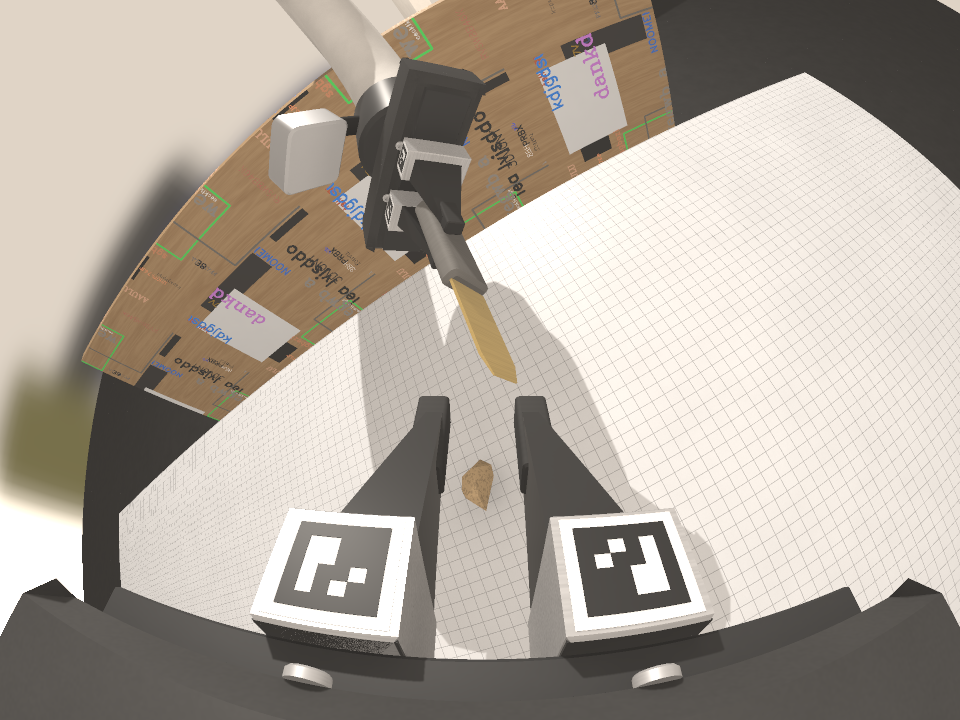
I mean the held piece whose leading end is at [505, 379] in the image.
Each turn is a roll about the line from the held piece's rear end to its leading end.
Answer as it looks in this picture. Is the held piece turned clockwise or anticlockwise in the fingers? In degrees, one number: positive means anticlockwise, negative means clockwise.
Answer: -29
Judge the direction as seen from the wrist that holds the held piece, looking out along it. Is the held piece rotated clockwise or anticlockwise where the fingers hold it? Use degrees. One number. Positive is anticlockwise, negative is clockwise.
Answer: 29
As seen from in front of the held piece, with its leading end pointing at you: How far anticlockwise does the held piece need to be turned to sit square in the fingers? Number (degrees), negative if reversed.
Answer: 29
